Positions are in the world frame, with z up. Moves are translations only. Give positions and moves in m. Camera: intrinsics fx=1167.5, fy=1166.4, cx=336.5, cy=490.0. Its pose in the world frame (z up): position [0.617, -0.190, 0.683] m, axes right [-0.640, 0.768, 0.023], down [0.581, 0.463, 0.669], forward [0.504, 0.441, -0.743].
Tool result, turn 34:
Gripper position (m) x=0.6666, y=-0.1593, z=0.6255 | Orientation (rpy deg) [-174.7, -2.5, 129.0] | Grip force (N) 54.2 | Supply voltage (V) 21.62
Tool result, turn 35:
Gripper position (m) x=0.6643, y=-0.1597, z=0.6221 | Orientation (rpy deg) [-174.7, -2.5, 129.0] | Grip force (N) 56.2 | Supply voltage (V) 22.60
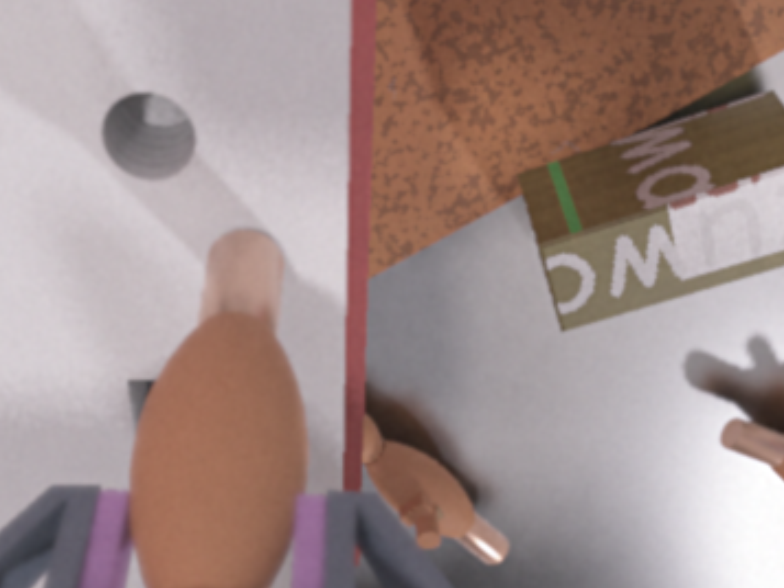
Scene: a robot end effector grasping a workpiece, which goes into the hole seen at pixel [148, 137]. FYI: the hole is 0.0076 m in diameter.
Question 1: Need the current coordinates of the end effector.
x=0.6643, y=-0.1597, z=0.6221
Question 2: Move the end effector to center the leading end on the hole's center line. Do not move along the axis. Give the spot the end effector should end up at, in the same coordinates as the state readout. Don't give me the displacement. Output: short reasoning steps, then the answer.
Now at x=0.6643, y=-0.1597, z=0.6221
Move by x=-0.0040, y=-0.0127, z=0.0000
x: 0.6643 - 0.0040 = 0.6603
y: -0.1597 - 0.0127 = -0.1724
z: 0.6221 + 0.0000 = 0.6221
Answer: x=0.6603, y=-0.1724, z=0.6221
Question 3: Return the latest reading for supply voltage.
22.60 V
